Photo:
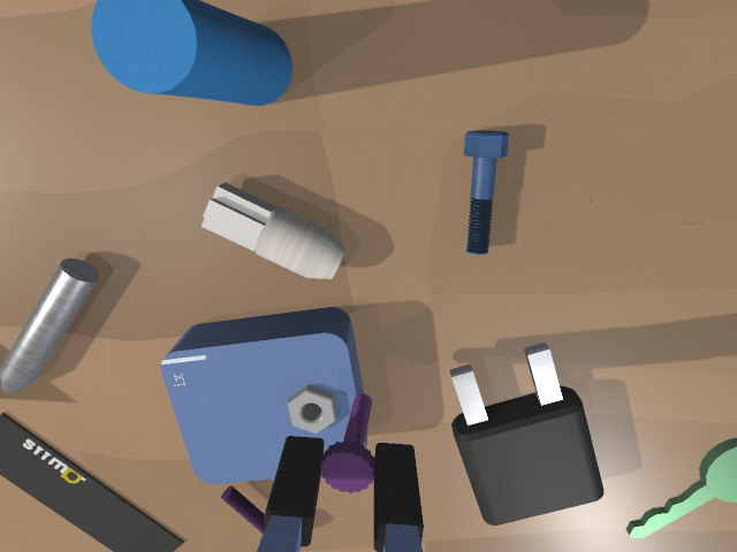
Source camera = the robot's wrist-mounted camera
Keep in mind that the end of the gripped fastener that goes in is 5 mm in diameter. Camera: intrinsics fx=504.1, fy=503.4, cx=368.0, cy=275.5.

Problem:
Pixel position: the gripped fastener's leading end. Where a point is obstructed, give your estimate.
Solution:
[363, 400]
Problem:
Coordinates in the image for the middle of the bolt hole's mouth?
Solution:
[311, 413]
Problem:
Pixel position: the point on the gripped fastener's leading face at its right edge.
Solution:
[372, 402]
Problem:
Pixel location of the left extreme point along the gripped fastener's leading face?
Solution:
[354, 399]
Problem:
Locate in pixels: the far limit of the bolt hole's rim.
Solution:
[310, 421]
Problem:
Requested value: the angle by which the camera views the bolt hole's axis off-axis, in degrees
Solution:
35.5
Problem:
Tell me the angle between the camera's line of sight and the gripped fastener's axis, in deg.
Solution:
38.9
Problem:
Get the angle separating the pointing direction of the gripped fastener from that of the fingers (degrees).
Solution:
10.1
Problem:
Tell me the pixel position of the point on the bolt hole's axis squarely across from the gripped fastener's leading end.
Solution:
[311, 414]
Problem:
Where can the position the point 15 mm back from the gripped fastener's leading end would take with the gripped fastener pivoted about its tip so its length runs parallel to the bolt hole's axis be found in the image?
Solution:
[361, 437]
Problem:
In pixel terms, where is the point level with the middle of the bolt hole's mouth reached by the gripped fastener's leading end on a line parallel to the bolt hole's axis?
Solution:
[363, 399]
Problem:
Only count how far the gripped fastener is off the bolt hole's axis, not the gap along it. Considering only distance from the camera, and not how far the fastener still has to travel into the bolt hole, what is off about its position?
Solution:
It is too close to the camera
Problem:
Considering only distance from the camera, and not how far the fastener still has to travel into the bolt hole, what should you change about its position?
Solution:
Move it farther from the camera
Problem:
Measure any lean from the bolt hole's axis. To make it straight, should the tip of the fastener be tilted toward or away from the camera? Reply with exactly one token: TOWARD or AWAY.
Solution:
AWAY
